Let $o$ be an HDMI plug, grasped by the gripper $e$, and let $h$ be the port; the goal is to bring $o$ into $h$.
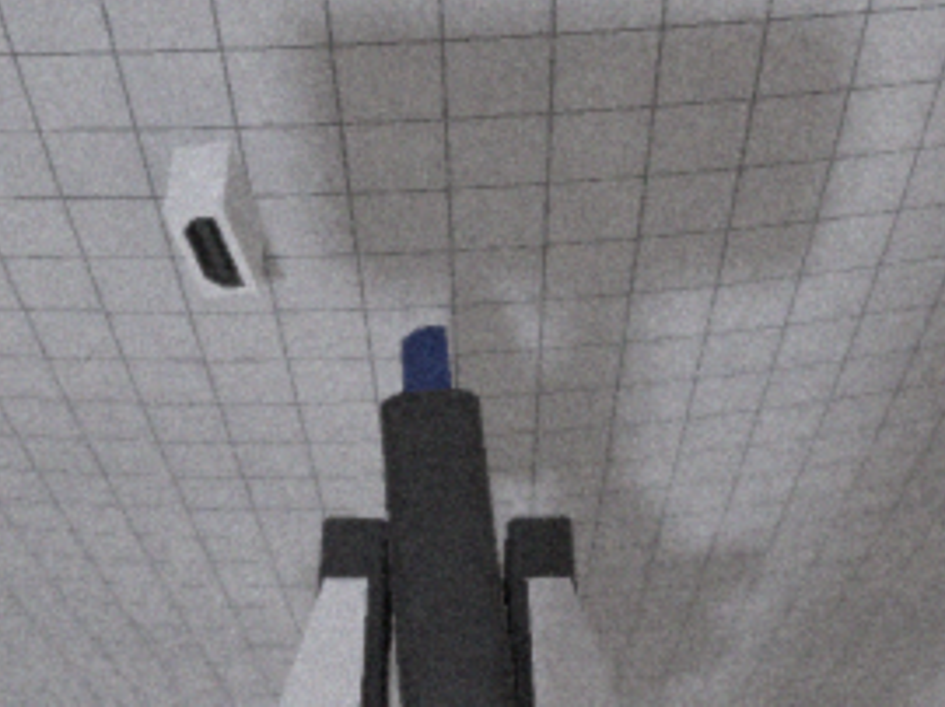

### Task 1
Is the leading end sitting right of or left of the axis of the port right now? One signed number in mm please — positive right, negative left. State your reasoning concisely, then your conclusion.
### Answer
Leading end at (423, 361), port at (212, 254)
Gap along the axis ≈ 24.5 mm
Pushed straight in, it lands at (417, 186)
Its miss has a component of 201.9 px right
Scale that way ≈ 8.4 px/mm
Offset = 201.9 / 8.4 = 24.0 mm
So: 24.0
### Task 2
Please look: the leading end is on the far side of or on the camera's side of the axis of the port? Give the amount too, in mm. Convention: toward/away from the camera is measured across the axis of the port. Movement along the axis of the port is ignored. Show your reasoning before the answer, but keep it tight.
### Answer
Leading end at (423, 361), port at (212, 254)
Gap along the axis ≈ 24.5 mm
Pushed straight in, it lands at (417, 186)
Its miss has a component of 80.2 px towards the camera
Scale that way ≈ 5.35 px/mm
Offset = 80.2 / 5.35 = 15.0 mm
So: Camera's side, 15.0 mm
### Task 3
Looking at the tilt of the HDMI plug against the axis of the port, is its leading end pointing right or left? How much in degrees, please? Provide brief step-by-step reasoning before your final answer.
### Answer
Leading end at (423, 361)
30 mm back along its center line: (448, 636)
If it were straight, that would be at (434, 633)
The difference has a component of 16.0 px right
At about 11.42 px/mm, that's 16.0 / 11.42 = 1.4 mm
Its rear end leans asin(1.4 / 30) = 3° that way, so its leading end points left
So: Left, 3°
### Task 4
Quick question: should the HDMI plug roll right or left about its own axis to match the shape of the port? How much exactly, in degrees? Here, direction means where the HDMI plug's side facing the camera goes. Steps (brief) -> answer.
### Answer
Across its leading end, its midline runs from (401, 363) to (445, 360)
Matched to the port, that would run from (401, 364) to (445, 358)
So it's rolled about 9° right
So: Left, 9°
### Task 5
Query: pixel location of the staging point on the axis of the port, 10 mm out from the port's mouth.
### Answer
(204, 319)
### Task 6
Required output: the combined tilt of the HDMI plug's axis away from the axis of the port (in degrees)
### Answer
3°
